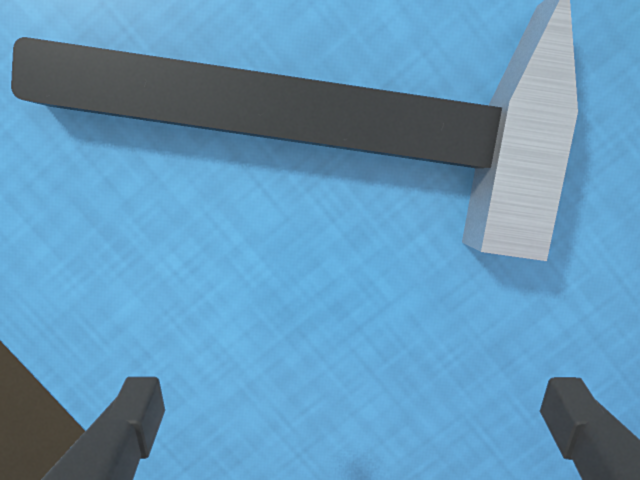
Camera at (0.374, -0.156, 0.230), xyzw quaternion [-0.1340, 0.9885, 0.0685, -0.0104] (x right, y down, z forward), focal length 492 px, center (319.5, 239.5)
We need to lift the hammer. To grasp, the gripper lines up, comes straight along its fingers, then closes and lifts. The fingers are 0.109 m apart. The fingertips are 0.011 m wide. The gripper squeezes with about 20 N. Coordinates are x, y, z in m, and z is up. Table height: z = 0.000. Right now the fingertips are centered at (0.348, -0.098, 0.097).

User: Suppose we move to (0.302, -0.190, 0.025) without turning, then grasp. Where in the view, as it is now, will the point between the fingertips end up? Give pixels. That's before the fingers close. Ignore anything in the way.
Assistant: (512, 137)

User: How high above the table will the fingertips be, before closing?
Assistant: 0.025 m

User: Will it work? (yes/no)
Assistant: yes

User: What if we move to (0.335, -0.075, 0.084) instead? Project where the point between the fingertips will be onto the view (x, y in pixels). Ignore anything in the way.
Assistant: (370, 453)

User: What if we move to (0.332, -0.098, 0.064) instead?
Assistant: (391, 364)
